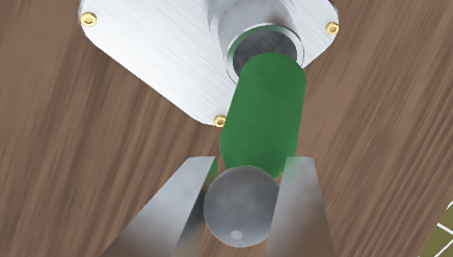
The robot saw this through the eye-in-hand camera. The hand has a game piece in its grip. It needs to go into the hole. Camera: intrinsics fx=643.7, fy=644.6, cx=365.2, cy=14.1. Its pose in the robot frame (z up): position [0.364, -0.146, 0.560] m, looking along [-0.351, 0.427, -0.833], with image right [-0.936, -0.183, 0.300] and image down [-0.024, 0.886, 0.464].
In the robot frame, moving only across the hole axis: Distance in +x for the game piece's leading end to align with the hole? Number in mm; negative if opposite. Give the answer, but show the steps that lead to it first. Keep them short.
Move right ≈ -0.3 mm, along [-0.93, -0.37, 0.00]
Move away from the camera ≈ -2.1 mm, along [-0.37, 0.93, 0.00]
x: -0.3 × -0.93 + -2.1 × -0.37 = 1.1 mm
Answer: 1.1

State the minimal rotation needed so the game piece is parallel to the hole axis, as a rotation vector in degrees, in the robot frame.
[1, -18, 0]

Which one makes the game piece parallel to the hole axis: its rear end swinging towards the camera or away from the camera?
away

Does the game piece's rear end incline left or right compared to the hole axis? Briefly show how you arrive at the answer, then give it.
Leading end at (273, 80)
50 mm back along its center line: (238, 228)
If it were straight, that would be at (322, 227)
The difference has a component of 79.8 px left
At about 5.57 px/mm, that's 79.8 / 5.57 = 14.3 mm
Its rear end leans asin(14.3 / 50) = 17° that way, so its leading end points right
Answer: left

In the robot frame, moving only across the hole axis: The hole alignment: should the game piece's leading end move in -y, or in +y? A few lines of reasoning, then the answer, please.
Move right ≈ -0.3 mm, along [-0.93, -0.37, 0.00]
Move away from the camera ≈ -2.1 mm, along [-0.37, 0.93, 0.00]
y: -0.3 × -0.37 + -2.1 × 0.93 = -1.8 mm
Answer: -y

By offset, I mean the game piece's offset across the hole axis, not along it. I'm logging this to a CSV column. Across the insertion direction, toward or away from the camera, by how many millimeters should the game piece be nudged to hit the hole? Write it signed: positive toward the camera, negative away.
2.1

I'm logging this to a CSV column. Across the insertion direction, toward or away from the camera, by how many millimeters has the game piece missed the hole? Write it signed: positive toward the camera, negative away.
-2.1
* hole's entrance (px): (265, 59)
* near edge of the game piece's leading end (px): (265, 53)
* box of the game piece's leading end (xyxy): [242, 53, 304, 105]
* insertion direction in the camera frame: [-0.30, -0.46, 0.83]
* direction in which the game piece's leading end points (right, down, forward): [0.00, -0.45, 0.89]
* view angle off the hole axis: 33°
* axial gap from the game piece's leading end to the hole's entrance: 7.0 mm
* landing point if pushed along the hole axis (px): (268, 65)
